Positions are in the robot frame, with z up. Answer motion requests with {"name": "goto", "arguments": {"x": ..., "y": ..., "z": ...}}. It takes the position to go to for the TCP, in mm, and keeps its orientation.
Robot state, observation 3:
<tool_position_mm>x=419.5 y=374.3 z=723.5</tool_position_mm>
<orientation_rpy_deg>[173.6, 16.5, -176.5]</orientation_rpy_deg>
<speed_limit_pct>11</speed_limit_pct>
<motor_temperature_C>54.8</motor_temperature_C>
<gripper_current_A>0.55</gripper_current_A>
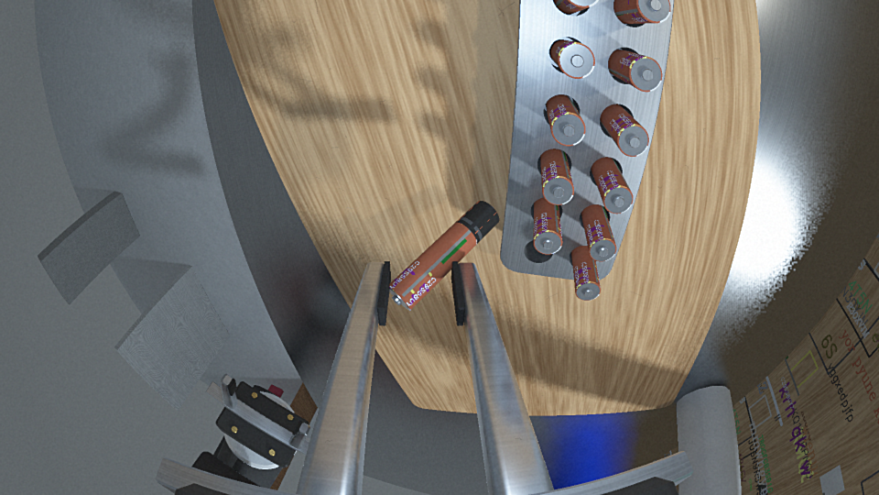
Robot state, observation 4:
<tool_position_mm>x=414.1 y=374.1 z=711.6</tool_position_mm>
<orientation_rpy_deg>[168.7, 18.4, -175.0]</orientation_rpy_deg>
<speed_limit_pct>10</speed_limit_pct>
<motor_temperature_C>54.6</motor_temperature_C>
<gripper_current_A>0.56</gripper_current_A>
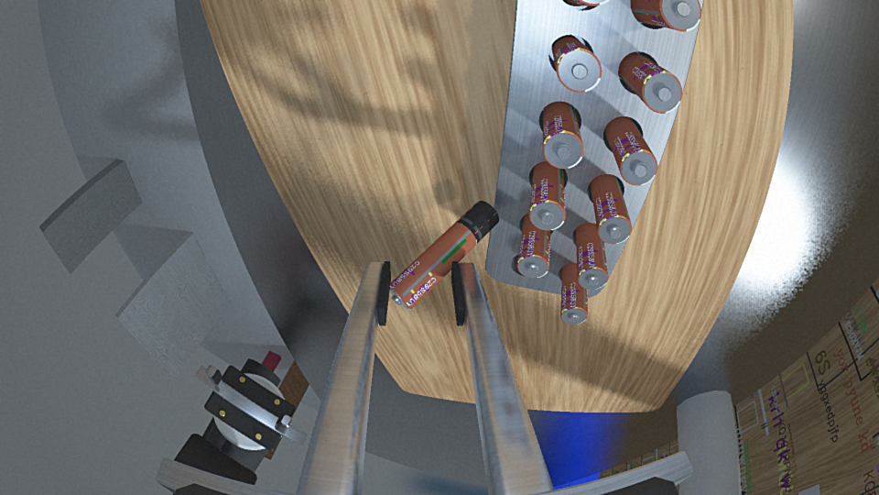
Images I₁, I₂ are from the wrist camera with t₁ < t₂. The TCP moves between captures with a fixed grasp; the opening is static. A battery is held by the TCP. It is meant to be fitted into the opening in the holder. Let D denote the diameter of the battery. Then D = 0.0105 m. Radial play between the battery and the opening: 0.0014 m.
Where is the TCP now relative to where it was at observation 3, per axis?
x=-5.4 y=-0.2 z=-11.9

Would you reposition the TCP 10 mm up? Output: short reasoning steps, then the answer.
Now at x=414.1 y=374.1 z=711.6
Move by x=0.0 y=0.0 z=10.0
x: 414.1 + 0.0 = 414.1
y: 374.1 + 0.0 = 374.1
z: 711.6 + 10.0 = 721.6
Final answer: {"name": "goto", "arguments": {"x": 414.1, "y": 374.1, "z": 721.6}}
